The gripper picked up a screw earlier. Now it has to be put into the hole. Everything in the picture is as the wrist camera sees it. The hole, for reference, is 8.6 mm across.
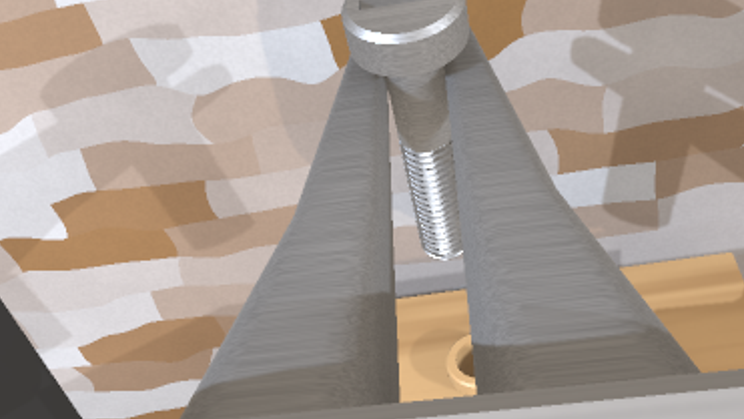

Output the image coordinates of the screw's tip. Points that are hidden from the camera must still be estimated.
(445, 241)
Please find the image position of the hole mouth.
(479, 357)
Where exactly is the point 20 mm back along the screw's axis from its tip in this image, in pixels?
(429, 153)
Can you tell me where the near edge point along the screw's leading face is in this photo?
(449, 260)
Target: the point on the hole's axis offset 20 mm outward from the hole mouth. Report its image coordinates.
(462, 280)
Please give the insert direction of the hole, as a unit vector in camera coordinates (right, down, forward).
[0.21, 0.74, 0.63]
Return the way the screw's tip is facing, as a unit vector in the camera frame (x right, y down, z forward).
[0.16, 0.67, 0.72]
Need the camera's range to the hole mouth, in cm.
16.1 cm
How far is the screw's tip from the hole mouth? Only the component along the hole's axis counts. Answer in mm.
27.6 mm
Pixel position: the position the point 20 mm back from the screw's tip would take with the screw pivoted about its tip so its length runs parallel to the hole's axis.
(423, 143)
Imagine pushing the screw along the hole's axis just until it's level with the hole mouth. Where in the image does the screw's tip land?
(470, 350)
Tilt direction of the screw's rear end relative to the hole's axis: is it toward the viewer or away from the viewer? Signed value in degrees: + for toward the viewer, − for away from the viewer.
7
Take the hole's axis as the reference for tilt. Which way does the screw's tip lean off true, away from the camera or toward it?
Away
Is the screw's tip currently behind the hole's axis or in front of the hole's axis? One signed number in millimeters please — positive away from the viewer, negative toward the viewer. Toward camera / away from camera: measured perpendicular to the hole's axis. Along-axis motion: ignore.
1.9
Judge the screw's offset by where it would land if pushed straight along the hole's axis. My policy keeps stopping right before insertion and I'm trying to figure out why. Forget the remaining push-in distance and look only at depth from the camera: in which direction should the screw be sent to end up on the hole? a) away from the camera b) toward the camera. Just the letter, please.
b
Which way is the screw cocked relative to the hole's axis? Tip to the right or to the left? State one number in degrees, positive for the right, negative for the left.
-2
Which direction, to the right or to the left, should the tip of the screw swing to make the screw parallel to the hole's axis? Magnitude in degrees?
2 degrees right
